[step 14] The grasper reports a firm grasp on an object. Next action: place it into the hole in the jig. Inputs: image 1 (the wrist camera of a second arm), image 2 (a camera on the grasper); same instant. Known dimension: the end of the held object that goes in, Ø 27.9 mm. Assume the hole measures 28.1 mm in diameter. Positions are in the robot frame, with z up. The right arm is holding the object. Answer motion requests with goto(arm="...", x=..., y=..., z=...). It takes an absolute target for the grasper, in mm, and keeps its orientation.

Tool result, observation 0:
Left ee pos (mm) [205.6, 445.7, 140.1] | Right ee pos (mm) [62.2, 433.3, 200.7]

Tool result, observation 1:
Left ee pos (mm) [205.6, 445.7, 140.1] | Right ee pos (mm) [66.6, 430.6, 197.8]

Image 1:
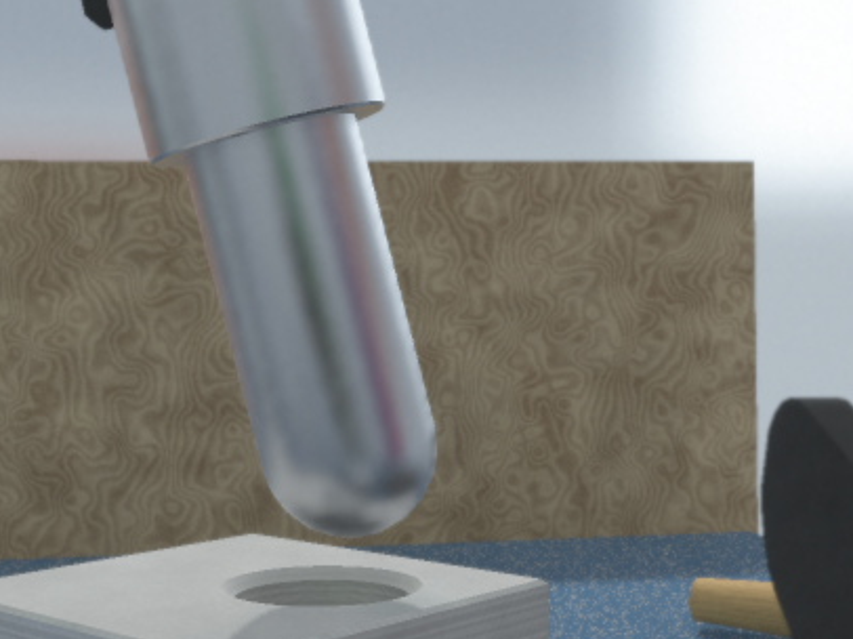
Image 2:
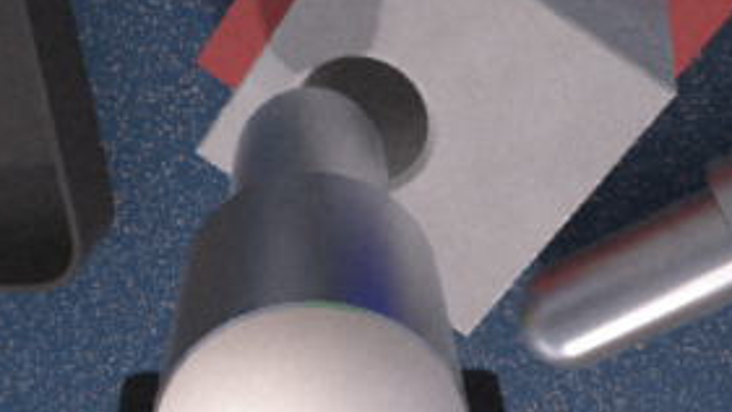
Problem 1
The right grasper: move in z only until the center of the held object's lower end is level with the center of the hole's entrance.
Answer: goto(arm="right", x=66.6, y=430.6, z=189.1)
